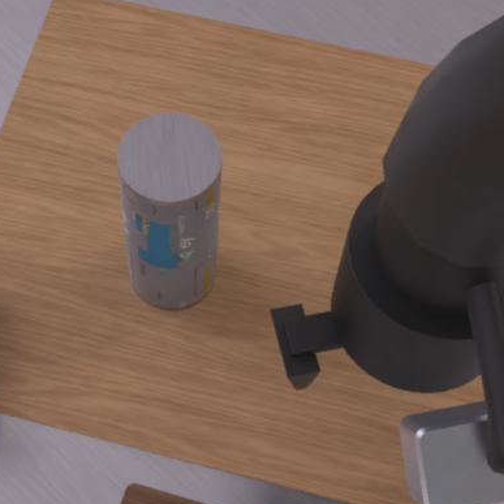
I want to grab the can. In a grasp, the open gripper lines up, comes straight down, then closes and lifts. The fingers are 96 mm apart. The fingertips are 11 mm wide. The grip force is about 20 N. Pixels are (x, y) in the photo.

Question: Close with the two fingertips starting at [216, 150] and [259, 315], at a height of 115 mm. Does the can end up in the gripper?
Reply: No
